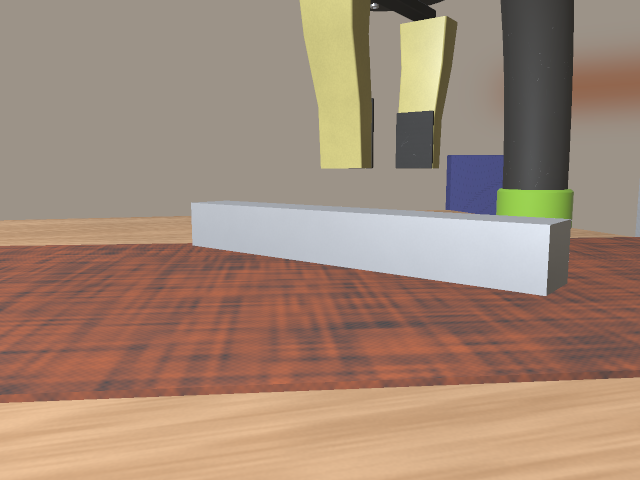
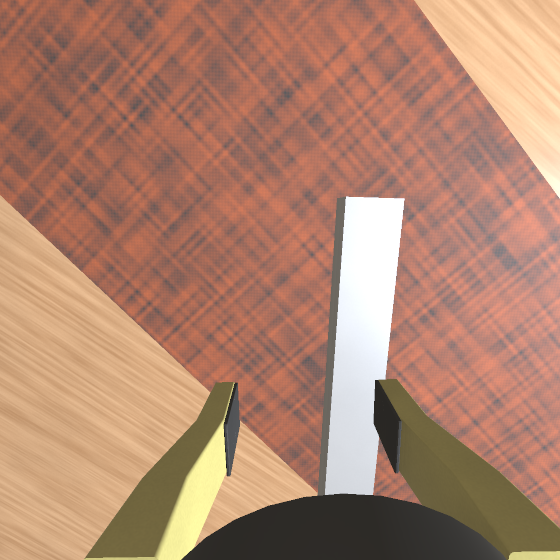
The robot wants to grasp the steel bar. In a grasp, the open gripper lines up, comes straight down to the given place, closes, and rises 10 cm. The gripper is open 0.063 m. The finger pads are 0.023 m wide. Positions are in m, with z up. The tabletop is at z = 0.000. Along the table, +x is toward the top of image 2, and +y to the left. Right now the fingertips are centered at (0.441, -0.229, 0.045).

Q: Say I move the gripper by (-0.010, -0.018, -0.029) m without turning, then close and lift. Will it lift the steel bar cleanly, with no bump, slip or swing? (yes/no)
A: yes
